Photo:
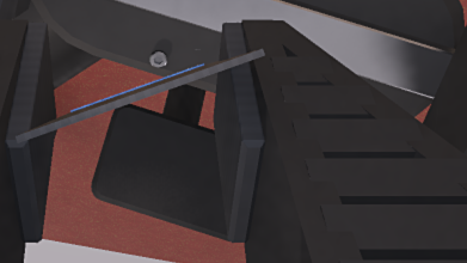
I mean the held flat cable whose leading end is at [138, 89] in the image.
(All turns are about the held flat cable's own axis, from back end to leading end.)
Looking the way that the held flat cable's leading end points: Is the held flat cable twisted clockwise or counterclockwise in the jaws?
counterclockwise
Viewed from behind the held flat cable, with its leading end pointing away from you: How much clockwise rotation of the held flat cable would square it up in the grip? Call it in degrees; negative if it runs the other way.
19
